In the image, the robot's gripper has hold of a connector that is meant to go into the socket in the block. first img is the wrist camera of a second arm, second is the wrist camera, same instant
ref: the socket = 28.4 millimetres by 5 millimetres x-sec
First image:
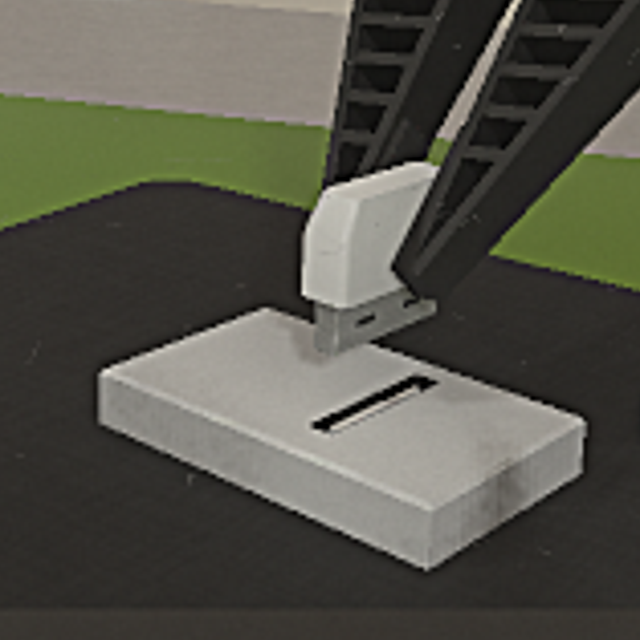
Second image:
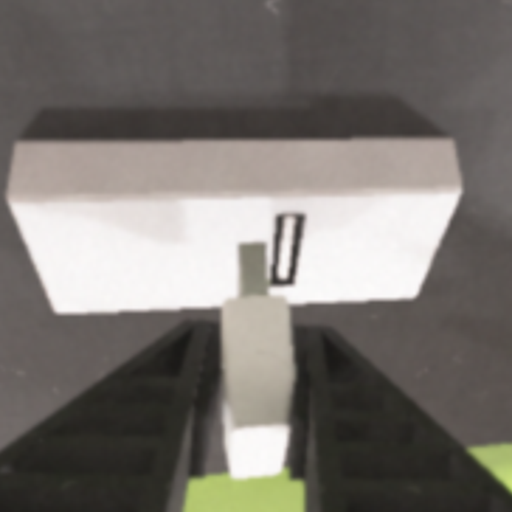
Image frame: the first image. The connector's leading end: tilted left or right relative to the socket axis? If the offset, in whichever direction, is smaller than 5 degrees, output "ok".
ok

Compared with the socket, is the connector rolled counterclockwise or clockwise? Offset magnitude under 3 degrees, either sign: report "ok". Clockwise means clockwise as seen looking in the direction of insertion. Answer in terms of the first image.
ok

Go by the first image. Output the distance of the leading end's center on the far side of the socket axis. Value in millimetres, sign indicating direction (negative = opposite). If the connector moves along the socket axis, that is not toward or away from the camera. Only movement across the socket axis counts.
10.1
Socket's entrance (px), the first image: (376, 403)
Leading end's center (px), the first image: (376, 330)
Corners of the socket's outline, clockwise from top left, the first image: (307, 425), (416, 373), (440, 382), (332, 435)
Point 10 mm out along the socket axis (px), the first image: (379, 346)
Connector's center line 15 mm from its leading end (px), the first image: (383, 246)
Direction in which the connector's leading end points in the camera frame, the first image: [-0.05, 0.94, 0.34]
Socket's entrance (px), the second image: (286, 253)
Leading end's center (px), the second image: (250, 281)
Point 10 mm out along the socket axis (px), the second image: (289, 307)
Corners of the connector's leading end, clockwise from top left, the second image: (236, 241), (267, 239), (261, 315), (235, 317)
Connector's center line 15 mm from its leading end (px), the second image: (254, 374)
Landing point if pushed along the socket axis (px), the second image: (249, 233)
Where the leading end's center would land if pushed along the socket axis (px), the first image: (374, 377)

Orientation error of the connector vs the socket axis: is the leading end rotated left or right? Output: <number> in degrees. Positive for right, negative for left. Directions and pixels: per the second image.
-1
